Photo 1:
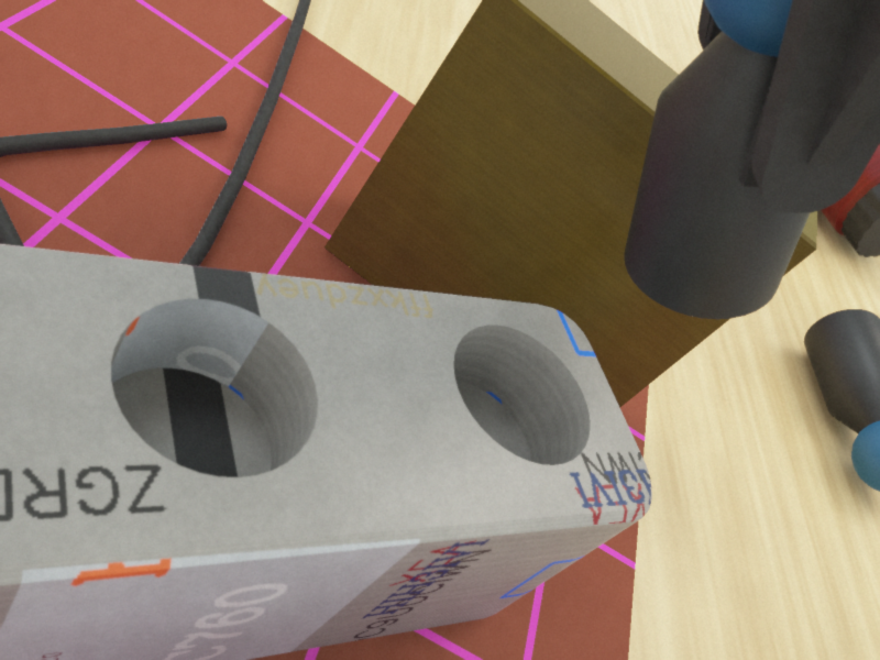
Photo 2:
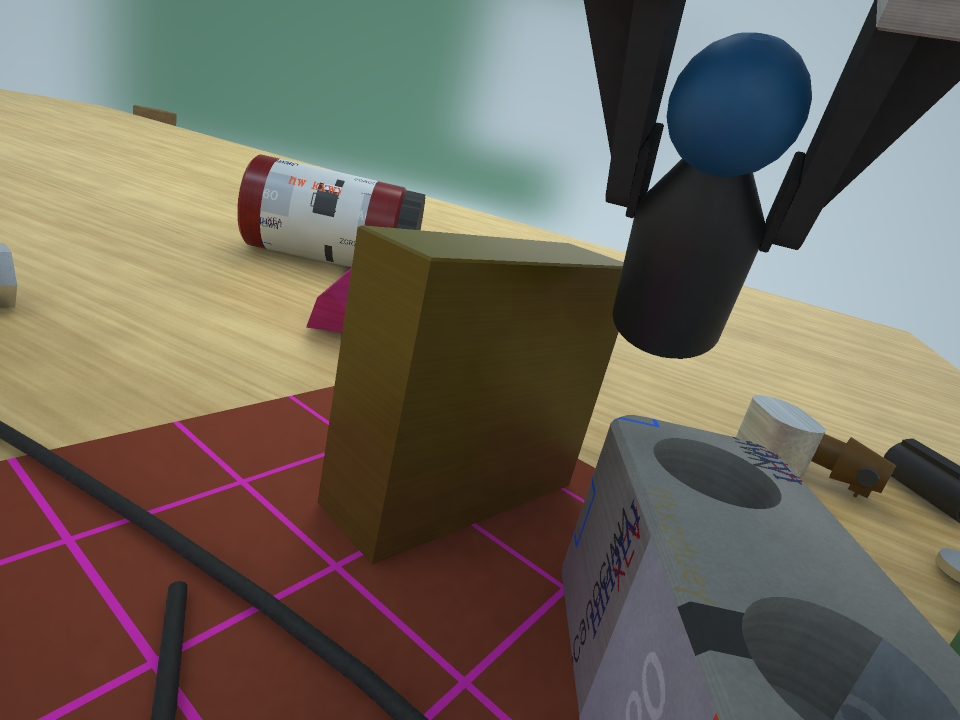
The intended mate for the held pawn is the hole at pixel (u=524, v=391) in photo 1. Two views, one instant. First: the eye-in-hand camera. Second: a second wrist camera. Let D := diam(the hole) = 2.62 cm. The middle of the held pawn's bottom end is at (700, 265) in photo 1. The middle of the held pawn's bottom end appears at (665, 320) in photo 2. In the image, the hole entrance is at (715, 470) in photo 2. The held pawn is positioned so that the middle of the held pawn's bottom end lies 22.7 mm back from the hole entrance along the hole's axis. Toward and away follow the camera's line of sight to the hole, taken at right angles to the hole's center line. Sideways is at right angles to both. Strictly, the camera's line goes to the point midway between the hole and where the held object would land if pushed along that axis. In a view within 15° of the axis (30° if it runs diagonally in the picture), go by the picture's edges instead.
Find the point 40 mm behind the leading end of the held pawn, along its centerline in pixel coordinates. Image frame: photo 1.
(770, 44)
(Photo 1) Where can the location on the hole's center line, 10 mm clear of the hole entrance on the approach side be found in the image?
(561, 356)
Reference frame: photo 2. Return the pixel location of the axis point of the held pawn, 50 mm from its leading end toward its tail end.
(733, 115)
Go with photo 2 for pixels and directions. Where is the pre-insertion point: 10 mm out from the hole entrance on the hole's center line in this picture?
(733, 428)
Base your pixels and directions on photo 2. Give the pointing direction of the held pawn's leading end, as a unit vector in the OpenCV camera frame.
[0.01, 0.67, 0.74]
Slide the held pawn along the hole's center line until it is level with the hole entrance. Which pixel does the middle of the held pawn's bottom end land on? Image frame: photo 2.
(636, 404)
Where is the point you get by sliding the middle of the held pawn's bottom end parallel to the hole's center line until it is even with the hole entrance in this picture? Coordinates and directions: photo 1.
(613, 342)
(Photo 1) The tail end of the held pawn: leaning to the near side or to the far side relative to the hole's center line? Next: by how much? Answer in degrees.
Near side, 20 deg
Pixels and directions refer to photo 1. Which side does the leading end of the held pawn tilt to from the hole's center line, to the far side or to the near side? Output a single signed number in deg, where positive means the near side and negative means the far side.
-20
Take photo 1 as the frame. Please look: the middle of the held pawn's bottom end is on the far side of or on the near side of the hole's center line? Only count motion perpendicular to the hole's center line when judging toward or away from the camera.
Far side
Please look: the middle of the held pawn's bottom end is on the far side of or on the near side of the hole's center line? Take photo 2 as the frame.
Far side
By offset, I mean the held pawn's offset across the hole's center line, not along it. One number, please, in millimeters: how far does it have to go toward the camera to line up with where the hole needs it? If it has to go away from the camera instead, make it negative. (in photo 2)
+21 mm
